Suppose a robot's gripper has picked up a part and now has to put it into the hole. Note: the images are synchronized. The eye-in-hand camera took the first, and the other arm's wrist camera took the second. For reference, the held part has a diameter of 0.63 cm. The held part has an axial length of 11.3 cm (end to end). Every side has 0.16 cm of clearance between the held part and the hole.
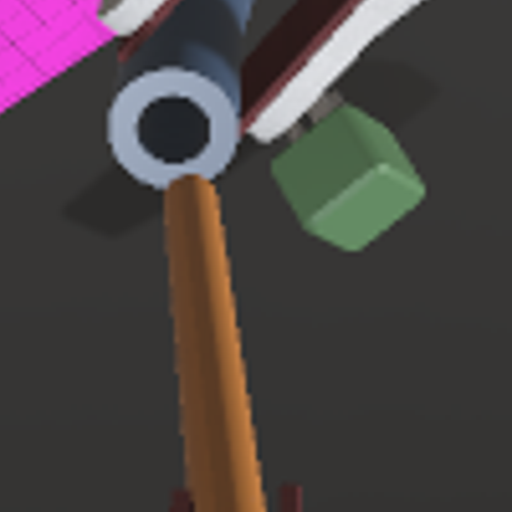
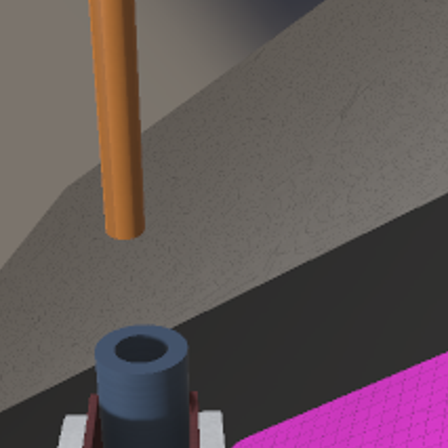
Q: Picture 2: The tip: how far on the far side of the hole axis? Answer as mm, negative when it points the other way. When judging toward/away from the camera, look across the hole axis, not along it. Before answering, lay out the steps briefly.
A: Picture 2: tip at [125, 228], hole at [141, 348]
Picture 1: tip at [190, 199], hole at [173, 130]
Let g be the gap along the axis, d the offset away from picture 2's camera, and s the offset to the right in picture 2
s ≈ -1.4 mm
In picture 2 it looks 19.2 mm out along the axis: 0.85 g + 0.53 d = 19.2
In picture 1 it looks 7.8 mm out along the axis: 0.4 g + 0.81 d - 0.43 s = 7.8
Solving: g = 24.6 mm, d = -3.3 mm
Final answer: -3.3
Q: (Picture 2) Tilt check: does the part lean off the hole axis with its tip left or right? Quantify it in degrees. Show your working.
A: Tip at [125, 228]
30 mm back along its center line: [114, 48]
If it were straight, that would be at [113, 38]
The difference has a component of 1.2 px right
At about 7.05 px/mm, that's 1.2 / 7.05 = 0.2 mm
Its tail end leans asin(0.2 / 30) = 0° that way
Final answer: 0°
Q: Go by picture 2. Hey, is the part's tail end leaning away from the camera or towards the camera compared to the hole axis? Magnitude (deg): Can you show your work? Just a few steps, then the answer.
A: If it were straight, the part would be seen about 65° from end-on
It's seen about 57° from end-on
Its tail end leans 65 - 57 = 8° towards the camera, so its tip points away from the camera
Final answer: Towards, 8°
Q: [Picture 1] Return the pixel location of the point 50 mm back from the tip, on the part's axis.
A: [209, 361]
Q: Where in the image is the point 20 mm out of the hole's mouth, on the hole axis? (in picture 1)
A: [166, 197]
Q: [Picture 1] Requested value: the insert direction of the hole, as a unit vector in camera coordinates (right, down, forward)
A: [-0.01, -0.48, 0.88]
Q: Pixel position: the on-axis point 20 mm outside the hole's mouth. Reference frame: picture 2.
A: [134, 245]
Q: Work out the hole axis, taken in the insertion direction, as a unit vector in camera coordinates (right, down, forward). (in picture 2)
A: [0.03, 0.86, 0.50]
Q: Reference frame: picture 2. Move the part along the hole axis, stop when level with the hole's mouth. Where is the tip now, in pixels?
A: [133, 359]
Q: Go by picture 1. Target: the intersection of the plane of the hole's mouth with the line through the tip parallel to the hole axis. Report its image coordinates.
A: [197, 115]
